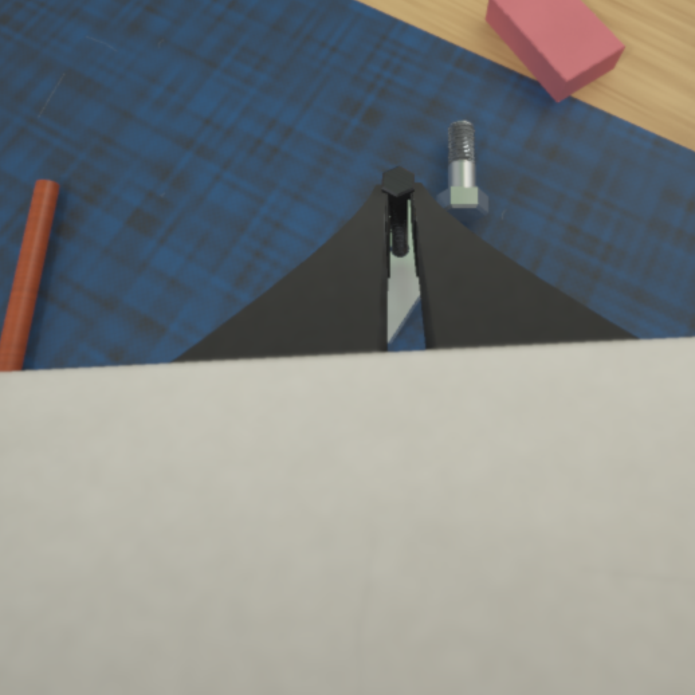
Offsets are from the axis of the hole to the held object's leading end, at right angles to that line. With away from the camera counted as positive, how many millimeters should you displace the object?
4 mm
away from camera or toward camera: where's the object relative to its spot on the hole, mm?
toward camera, 4 mm
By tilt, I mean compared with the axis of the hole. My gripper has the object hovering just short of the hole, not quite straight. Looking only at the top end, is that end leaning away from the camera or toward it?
Away from the camera.
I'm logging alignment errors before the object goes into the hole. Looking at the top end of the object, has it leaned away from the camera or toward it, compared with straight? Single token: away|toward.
away
